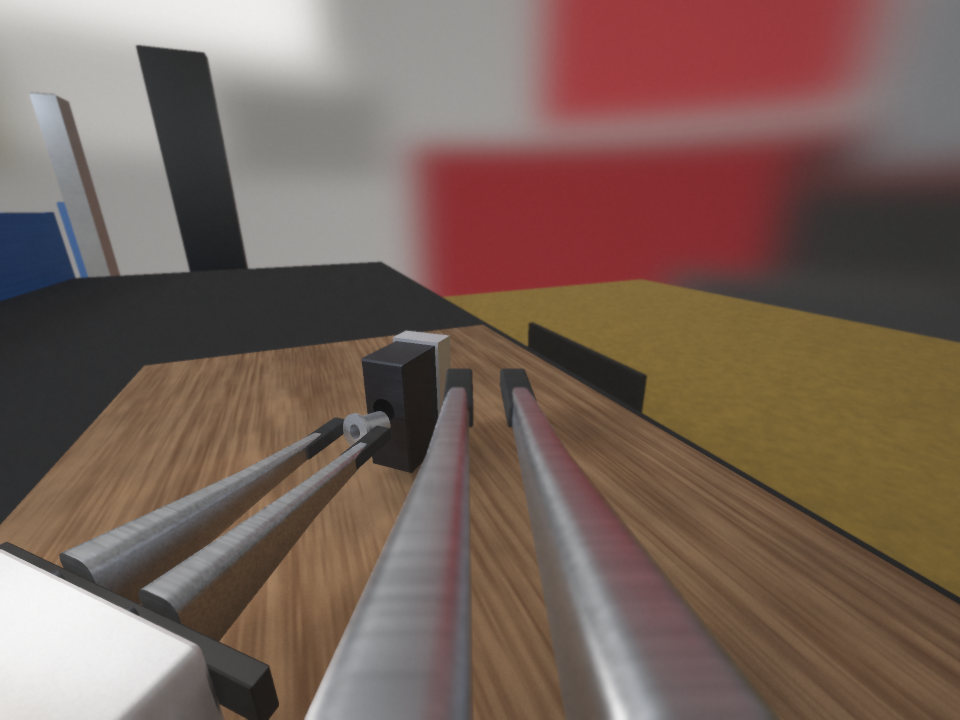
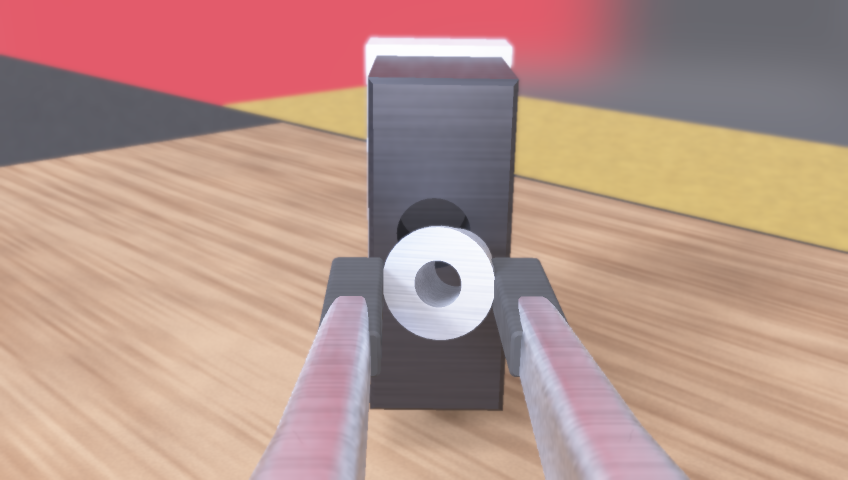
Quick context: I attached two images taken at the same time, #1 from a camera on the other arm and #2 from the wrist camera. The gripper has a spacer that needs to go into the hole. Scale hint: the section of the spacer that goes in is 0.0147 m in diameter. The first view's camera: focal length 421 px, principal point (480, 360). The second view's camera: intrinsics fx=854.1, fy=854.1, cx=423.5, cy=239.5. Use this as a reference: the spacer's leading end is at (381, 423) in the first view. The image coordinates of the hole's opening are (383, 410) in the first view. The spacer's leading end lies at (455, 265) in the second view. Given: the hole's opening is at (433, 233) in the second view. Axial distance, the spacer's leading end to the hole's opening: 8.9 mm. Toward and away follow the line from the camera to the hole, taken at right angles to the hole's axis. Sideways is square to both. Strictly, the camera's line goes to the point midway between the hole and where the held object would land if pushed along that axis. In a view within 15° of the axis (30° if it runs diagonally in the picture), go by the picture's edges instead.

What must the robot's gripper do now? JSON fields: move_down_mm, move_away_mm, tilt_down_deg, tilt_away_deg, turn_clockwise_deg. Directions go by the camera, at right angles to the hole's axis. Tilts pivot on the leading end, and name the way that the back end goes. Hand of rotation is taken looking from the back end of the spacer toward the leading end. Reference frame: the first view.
{"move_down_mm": -5.4, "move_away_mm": 0.9, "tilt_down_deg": 15, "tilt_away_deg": -2, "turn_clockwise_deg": 0}
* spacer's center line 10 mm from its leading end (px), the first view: (368, 427)
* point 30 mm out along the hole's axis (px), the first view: (351, 433)
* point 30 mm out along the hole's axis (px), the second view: (436, 289)
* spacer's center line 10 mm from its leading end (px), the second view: (447, 274)
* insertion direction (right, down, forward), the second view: [-0.01, -0.32, 0.95]
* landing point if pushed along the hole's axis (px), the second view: (453, 250)
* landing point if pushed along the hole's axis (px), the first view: (389, 416)
